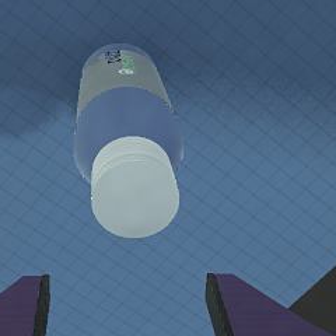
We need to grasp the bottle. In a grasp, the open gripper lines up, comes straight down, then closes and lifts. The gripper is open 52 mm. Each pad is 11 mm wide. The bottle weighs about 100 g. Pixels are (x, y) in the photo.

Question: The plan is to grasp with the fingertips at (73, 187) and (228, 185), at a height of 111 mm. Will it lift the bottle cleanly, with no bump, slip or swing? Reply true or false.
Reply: true
